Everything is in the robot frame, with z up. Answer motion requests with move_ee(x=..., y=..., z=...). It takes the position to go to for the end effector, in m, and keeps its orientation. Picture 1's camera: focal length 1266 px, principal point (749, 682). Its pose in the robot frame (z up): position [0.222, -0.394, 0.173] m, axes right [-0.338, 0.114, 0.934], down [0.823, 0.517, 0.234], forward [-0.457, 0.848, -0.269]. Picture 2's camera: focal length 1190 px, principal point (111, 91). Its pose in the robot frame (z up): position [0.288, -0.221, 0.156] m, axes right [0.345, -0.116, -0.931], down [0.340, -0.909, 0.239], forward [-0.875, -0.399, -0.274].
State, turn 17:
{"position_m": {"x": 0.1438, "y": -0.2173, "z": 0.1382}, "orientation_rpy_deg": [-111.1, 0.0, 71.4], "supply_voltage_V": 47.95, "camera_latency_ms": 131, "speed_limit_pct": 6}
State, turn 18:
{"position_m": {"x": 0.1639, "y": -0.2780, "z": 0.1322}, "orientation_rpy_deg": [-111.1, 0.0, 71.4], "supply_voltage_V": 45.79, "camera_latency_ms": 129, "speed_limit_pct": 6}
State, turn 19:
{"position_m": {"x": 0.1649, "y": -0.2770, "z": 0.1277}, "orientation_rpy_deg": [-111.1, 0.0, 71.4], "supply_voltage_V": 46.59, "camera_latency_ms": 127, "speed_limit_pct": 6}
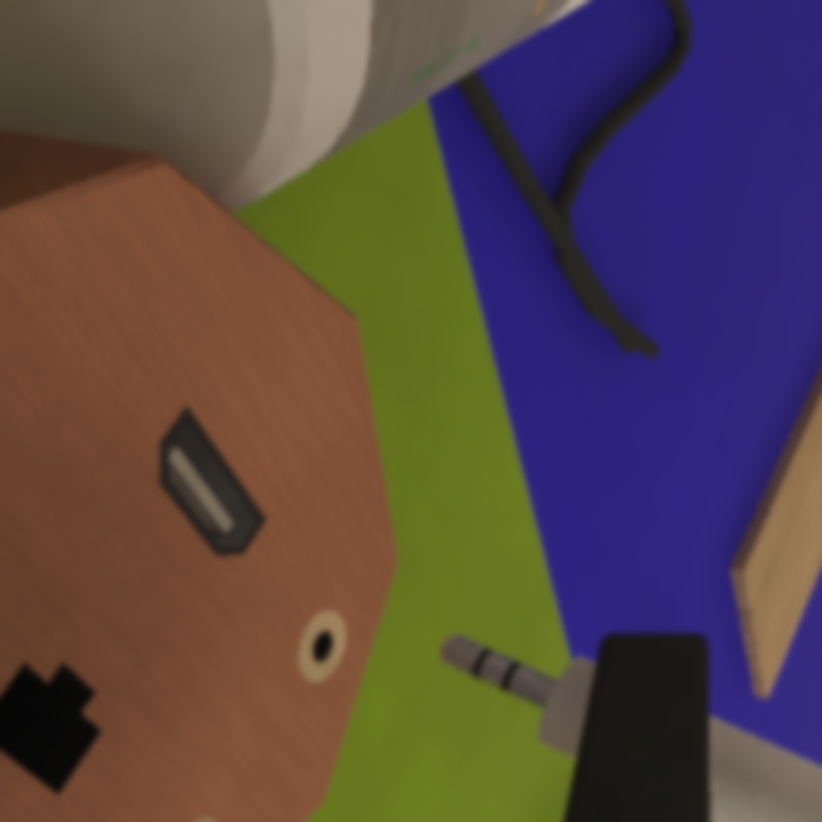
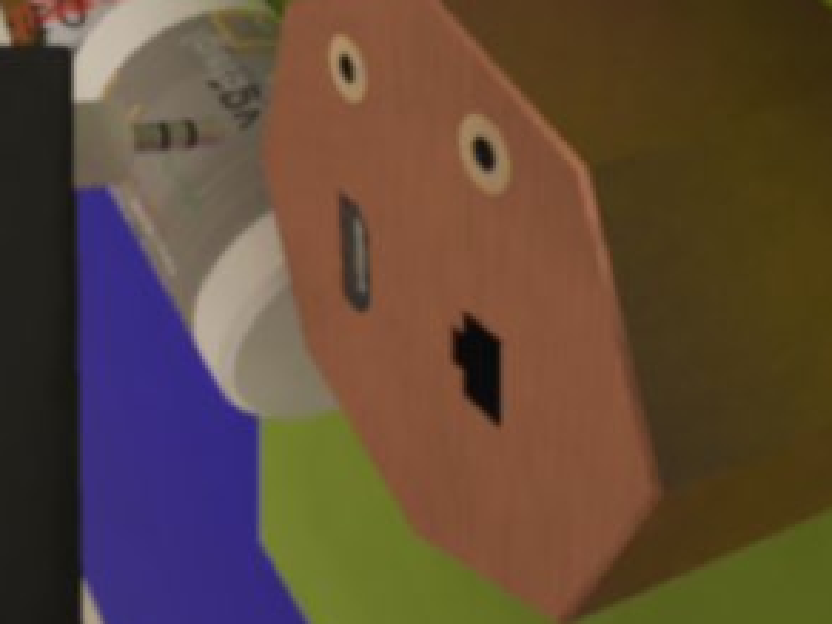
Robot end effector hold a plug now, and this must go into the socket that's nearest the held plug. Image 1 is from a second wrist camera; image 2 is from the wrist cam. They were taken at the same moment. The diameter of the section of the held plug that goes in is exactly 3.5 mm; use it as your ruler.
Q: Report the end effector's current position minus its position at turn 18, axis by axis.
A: {"x": 0.0010, "y": 0.0010, "z": -0.0045}
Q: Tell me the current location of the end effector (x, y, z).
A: {"x": 0.1649, "y": -0.2770, "z": 0.1277}
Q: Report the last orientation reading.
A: [-111.1, 0.0, 71.4]
